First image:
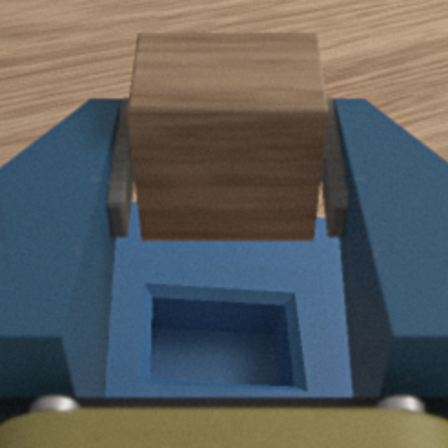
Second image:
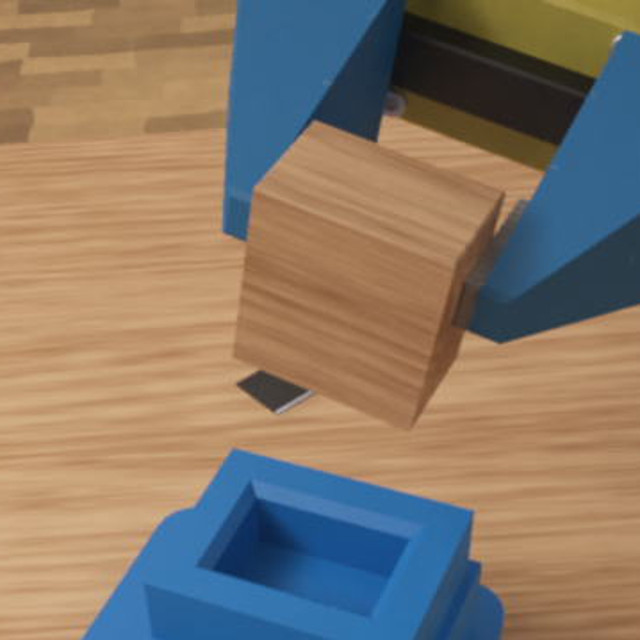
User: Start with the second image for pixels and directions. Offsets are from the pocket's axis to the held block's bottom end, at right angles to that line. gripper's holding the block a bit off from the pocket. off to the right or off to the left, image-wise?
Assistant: to the right
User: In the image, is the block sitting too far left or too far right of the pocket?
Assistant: Right
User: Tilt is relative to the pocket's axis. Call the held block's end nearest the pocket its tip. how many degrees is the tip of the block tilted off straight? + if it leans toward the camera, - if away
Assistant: -3.6°
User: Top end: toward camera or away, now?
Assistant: toward
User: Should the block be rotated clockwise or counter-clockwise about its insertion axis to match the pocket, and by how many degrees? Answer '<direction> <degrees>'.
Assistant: counter-clockwise 2.6
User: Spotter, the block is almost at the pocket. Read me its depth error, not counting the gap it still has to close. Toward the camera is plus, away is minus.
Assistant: +2.0 mm
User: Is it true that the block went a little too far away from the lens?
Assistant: No
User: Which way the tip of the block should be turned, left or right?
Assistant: It should be turned to the right.
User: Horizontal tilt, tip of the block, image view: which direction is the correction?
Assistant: Right
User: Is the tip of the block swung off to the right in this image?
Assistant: No.
